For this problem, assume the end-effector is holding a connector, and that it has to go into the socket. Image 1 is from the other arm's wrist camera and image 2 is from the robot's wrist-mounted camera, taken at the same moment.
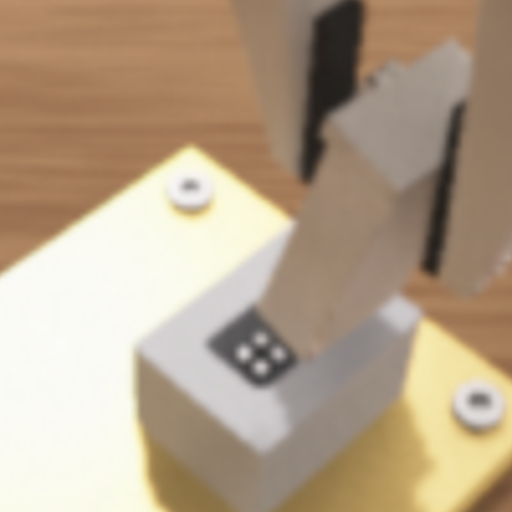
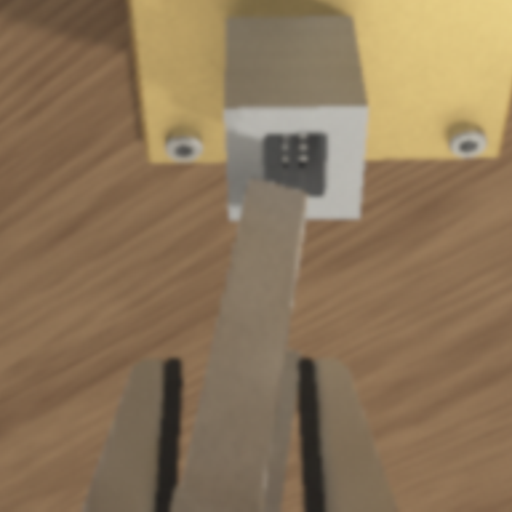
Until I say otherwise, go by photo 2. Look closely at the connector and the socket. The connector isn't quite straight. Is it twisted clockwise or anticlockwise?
clockwise

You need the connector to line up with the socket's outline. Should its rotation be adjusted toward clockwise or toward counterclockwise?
It should be adjusted toward counterclockwise.

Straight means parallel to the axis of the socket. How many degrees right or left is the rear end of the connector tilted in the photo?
13° left.

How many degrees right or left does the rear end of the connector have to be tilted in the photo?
13° right.

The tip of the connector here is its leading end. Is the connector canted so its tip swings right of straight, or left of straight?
Right

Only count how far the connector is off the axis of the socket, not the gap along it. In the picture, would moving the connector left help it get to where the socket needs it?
No

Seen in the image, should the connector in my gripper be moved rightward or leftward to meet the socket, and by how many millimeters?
Rightward, 2.5 mm

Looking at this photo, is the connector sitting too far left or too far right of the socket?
It's sitting too far left.

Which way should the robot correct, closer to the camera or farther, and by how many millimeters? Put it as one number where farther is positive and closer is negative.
-2.9 mm

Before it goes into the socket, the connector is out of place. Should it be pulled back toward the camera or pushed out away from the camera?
Pulled back
